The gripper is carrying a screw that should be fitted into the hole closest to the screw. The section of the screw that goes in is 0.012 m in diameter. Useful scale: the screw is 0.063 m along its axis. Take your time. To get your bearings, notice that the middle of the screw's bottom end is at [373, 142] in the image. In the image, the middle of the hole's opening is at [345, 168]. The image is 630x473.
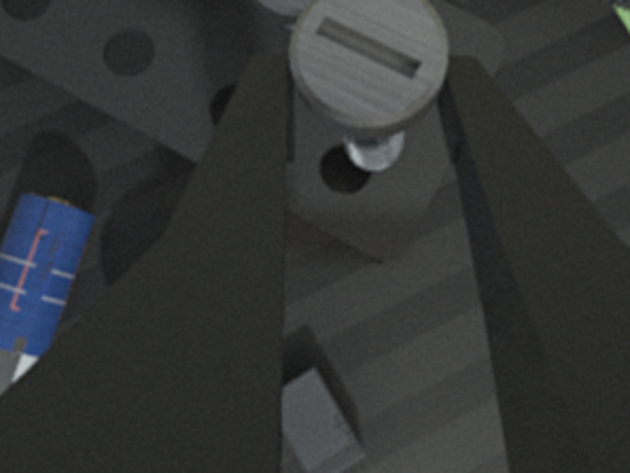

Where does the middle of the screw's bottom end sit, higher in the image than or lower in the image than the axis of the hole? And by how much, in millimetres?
lower, 0.7 mm
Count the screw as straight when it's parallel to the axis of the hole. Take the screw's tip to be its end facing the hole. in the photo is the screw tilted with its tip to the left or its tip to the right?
right
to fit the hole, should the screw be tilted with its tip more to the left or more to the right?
left
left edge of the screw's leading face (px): [346, 143]
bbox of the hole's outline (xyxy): [319, 142, 372, 194]
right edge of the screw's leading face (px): [401, 142]
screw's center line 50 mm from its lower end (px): [369, 73]
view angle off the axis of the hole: 11 deg
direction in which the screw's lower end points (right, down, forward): [0.10, 0.27, 0.96]
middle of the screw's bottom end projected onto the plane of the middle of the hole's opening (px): [361, 170]
